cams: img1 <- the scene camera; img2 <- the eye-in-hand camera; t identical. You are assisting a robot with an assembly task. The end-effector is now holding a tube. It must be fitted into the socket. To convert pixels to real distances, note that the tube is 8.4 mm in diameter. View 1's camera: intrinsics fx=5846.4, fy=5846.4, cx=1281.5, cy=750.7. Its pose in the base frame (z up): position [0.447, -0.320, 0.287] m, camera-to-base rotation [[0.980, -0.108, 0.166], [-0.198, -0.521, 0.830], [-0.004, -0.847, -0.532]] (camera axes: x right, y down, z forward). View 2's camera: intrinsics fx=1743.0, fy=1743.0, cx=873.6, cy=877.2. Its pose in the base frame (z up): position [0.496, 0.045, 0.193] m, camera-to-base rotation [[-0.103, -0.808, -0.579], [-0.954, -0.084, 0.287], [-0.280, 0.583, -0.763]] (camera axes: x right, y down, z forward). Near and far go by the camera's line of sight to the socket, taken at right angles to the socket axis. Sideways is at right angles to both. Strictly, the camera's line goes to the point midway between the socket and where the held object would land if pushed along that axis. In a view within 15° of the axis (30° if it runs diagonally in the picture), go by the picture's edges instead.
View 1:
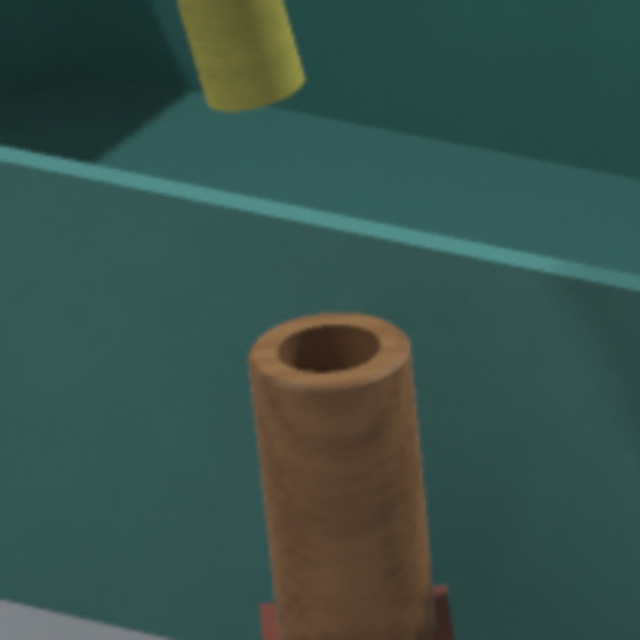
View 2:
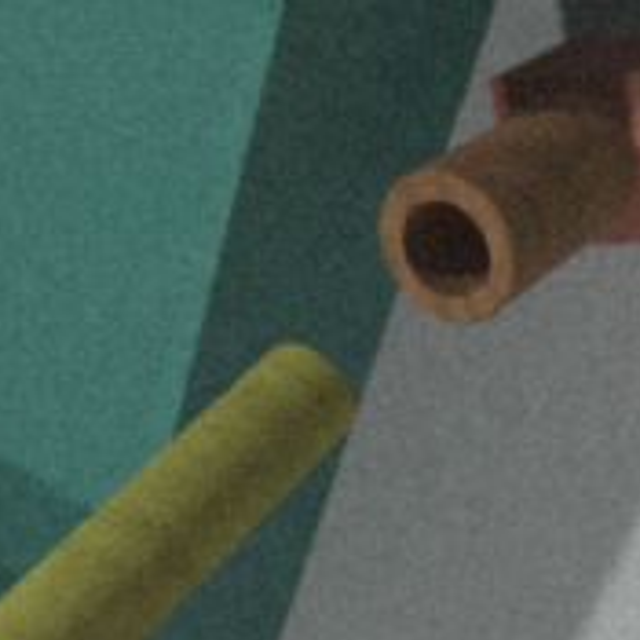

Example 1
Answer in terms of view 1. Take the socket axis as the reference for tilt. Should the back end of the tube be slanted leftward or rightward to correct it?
It should be slanted rightward.
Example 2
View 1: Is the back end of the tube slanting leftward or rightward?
It slants leftward.
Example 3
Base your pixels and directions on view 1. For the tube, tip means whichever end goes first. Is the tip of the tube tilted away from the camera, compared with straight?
No
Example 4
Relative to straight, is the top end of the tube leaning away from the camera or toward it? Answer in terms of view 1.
It leans 4 degrees away from the camera.
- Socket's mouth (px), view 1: (329, 348)
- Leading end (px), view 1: (255, 89)
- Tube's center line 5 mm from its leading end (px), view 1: (239, 35)
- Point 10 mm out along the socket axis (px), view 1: (318, 245)
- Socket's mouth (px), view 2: (445, 250)
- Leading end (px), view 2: (310, 391)
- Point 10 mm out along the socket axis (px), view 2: (392, 285)
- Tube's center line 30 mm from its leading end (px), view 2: (82, 611)
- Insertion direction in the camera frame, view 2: [0.28, -0.58, 0.76]
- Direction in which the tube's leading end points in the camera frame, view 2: [0.33, -0.70, 0.63]
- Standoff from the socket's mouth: 24.7 mm
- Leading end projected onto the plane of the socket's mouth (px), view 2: (450, 292)
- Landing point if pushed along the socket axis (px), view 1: (283, 349)
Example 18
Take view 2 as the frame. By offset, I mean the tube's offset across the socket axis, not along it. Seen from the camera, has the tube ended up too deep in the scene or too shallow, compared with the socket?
Too deep
